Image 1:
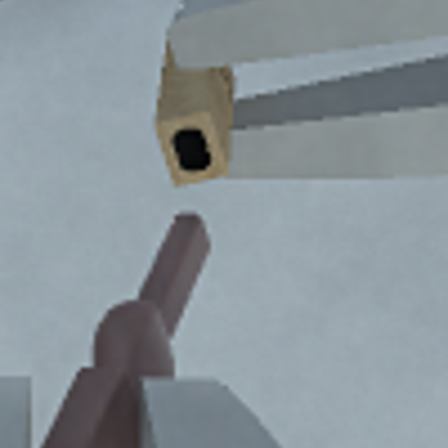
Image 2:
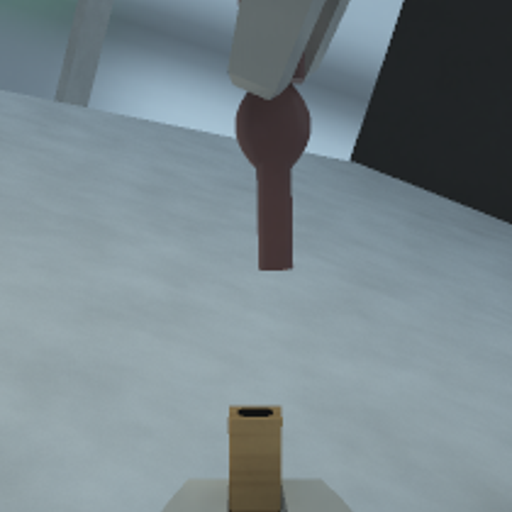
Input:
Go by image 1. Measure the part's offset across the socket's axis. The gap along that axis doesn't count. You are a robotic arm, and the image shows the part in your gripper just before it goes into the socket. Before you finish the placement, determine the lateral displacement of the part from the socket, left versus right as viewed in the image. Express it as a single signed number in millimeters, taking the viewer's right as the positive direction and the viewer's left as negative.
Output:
+1.0 mm
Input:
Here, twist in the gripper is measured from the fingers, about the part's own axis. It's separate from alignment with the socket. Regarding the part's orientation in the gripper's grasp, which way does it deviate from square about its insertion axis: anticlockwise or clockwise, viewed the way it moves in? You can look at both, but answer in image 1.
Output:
Anticlockwise
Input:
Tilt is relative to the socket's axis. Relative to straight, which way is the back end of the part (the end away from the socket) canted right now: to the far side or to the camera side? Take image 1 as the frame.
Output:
Far side
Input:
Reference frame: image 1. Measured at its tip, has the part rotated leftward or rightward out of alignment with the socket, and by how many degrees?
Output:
Rightward, 11°
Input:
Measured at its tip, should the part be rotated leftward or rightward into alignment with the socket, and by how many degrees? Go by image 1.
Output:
Leftward, 11°
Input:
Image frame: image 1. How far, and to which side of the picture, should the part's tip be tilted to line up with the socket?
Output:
11° to the left
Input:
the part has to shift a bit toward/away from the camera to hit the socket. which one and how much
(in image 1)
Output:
away, 3.6 mm
